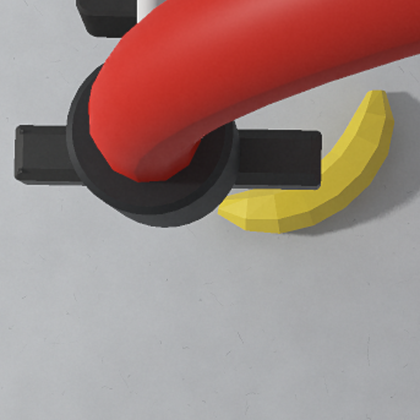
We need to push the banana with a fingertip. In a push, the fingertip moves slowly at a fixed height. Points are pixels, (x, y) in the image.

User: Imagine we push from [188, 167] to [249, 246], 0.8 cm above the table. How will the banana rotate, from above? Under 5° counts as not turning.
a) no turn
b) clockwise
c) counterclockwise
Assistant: c

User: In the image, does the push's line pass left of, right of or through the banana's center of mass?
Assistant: Left of it

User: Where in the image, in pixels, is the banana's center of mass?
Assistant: [322, 178]

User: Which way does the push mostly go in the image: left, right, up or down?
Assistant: down
